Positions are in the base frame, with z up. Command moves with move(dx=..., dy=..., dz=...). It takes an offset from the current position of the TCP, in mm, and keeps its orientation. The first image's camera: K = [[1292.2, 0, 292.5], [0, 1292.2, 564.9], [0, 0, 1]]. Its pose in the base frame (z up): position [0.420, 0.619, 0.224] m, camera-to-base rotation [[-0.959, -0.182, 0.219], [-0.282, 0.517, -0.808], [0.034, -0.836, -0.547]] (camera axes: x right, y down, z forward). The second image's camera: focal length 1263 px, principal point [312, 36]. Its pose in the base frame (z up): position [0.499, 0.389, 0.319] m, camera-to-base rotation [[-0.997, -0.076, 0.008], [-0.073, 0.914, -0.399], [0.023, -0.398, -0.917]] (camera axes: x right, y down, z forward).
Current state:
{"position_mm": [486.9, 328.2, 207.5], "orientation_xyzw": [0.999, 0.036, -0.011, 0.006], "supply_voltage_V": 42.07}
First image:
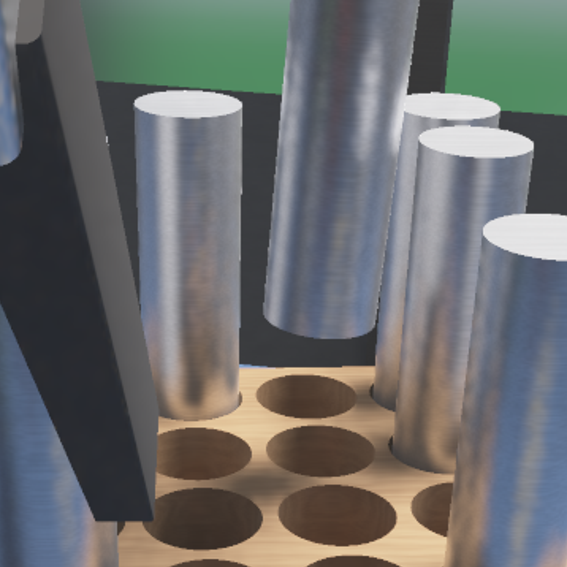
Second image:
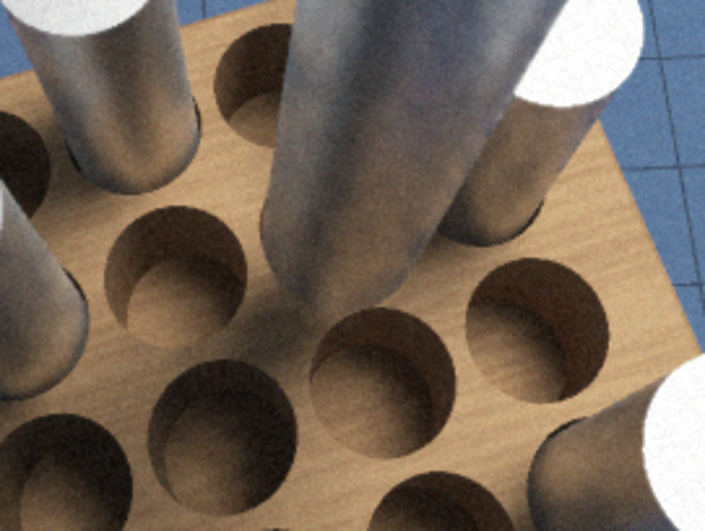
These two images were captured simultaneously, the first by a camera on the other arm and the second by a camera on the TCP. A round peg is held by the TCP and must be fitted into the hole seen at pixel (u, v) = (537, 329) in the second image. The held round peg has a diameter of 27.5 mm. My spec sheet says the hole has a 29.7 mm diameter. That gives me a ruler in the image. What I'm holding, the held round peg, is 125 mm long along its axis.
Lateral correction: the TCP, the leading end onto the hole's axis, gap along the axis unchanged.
move(dx=-42.7, dy=5.1, dz=0.0)
